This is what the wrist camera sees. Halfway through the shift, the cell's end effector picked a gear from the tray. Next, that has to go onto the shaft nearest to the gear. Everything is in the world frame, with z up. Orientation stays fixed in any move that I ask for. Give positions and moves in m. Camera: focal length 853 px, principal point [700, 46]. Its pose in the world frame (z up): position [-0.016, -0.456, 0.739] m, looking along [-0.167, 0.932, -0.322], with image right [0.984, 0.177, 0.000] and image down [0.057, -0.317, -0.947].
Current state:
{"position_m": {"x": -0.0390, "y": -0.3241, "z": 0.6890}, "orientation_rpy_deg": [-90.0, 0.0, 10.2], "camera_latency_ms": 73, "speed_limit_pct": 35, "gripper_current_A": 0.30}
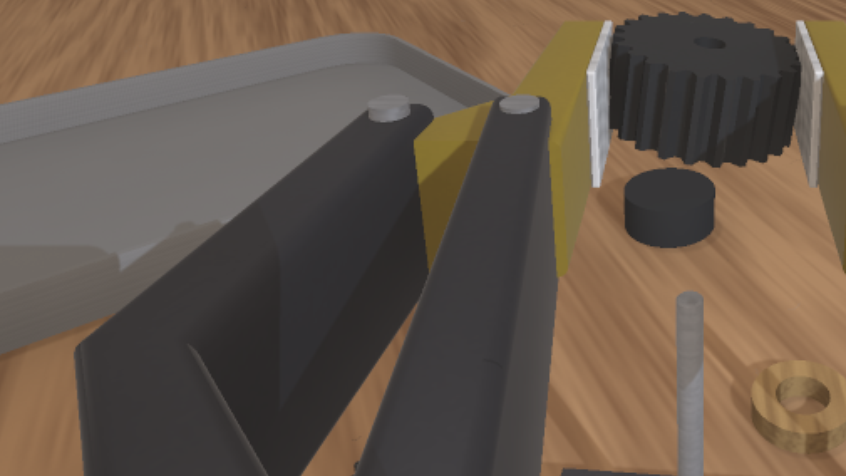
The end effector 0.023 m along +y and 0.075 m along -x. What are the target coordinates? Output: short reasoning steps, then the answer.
Now at {"x": -0.0390, "y": -0.3241, "z": 0.6890}
Move by {"x": -0.0750, "y": 0.0230, "z": 0.0000}
x: -0.0390 - 0.0750 = -0.1140
y: -0.3241 + 0.0230 = -0.3011
z: 0.6890 + 0.0000 = 0.6890
=> {"x": -0.1140, "y": -0.3011, "z": 0.6890}
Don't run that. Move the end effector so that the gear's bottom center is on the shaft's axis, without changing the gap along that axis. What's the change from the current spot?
{"x": -0.0022, "y": 0.0029, "z": 0.0000}
